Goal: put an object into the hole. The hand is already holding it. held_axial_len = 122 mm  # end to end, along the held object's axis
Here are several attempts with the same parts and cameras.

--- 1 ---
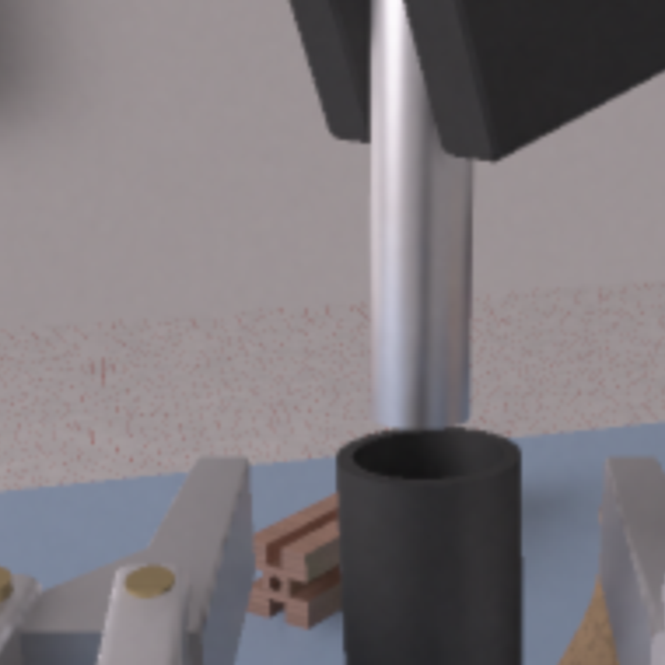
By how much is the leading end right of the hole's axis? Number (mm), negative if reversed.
-1

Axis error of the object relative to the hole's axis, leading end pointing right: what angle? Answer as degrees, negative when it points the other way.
-2

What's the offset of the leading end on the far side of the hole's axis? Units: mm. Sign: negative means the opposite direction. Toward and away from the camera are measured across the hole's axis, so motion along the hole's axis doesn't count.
-4
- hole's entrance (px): (428, 453)

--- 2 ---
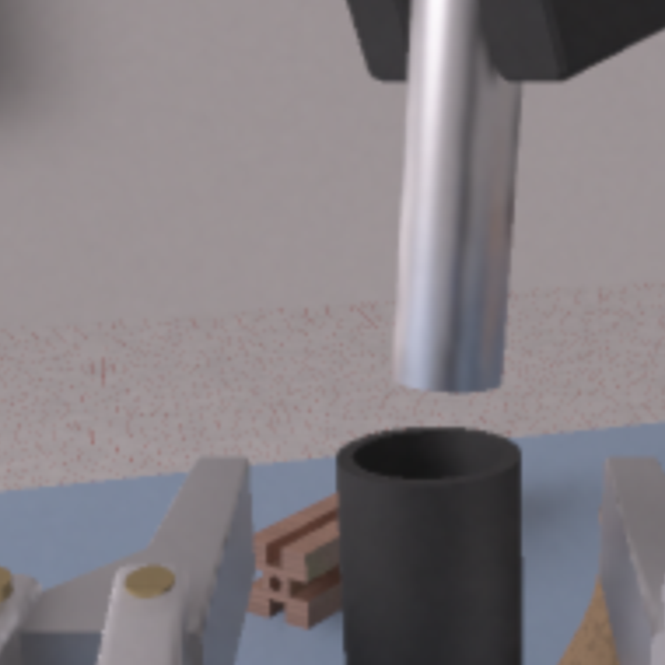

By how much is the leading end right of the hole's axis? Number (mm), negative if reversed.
2

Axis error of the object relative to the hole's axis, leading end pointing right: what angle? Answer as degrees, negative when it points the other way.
-5

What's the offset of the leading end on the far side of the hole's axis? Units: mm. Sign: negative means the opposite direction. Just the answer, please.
-14
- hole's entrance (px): (428, 453)

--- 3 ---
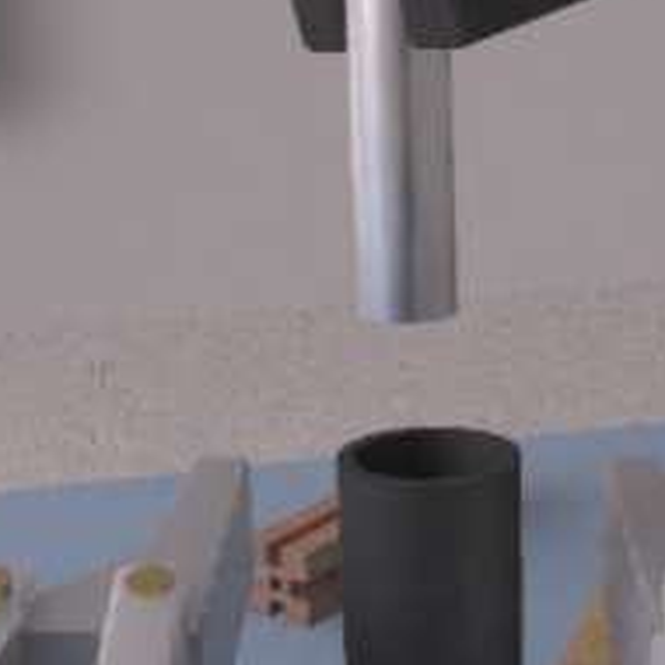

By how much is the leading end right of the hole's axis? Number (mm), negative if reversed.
-2

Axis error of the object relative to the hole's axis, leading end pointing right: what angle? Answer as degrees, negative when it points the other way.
0

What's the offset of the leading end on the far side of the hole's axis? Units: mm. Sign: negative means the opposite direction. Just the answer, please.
-1
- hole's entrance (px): (428, 453)
